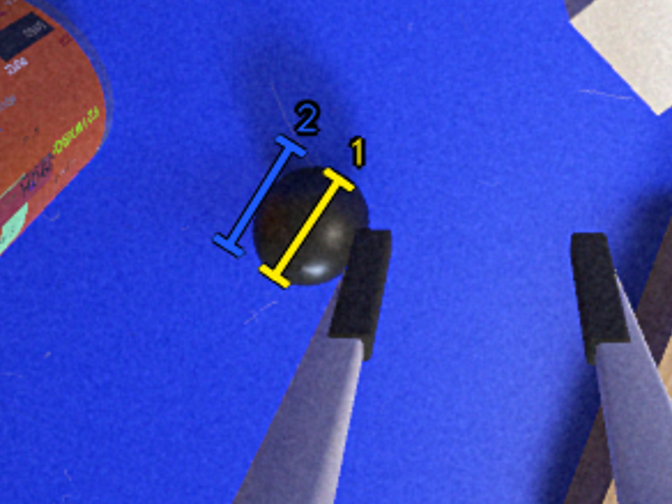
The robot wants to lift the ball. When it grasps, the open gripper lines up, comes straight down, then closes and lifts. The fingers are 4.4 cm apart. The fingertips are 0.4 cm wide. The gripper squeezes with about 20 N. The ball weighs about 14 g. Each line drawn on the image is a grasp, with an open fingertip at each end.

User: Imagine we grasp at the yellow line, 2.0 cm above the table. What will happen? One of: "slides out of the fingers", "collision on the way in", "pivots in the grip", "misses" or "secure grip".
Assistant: secure grip
